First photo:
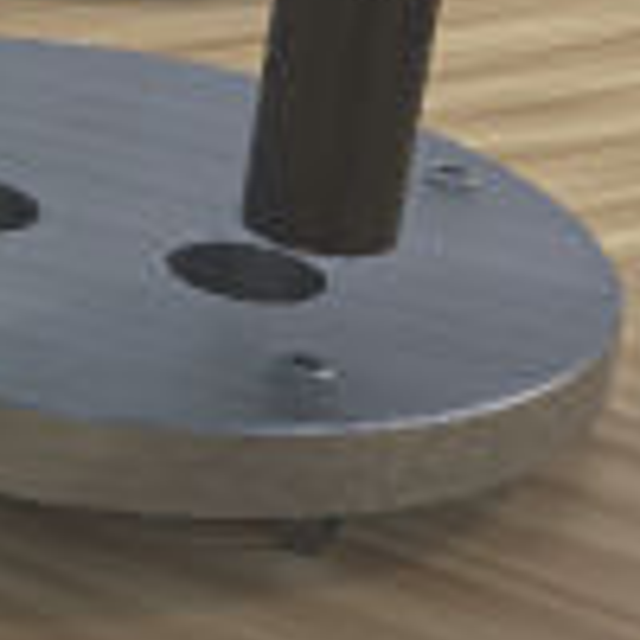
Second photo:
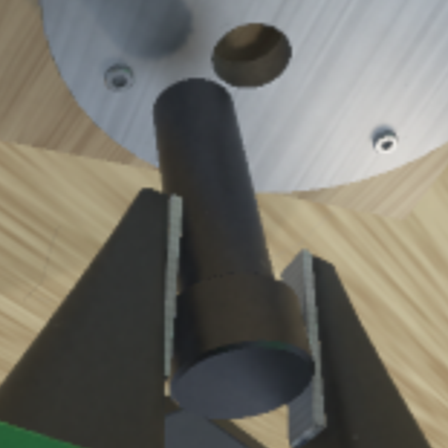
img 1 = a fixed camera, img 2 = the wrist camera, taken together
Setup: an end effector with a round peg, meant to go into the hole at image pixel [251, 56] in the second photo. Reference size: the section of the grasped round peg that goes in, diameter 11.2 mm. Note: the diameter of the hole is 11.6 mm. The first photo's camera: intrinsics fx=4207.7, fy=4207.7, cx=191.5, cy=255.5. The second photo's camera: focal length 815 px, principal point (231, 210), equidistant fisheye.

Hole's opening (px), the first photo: (247, 272)
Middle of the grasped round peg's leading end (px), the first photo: (319, 226)
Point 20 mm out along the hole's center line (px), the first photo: (290, 6)
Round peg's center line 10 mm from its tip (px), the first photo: (342, 89)
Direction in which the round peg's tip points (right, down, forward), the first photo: [-0.14, 0.92, 0.35]
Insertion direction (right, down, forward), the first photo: [-0.14, 0.92, 0.35]
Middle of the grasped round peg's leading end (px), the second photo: (193, 110)
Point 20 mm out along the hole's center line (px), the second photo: (278, 152)
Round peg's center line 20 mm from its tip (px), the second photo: (212, 218)
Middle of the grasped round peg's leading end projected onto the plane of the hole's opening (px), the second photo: (187, 77)
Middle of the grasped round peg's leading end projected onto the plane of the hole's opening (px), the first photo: (302, 325)
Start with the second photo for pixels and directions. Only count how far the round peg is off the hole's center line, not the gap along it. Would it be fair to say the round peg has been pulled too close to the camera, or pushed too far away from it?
pushed
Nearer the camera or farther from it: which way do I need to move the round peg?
Nearer the camera.
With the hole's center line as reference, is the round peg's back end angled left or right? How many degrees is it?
0 deg
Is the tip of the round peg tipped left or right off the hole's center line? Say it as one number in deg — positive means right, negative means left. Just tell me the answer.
0
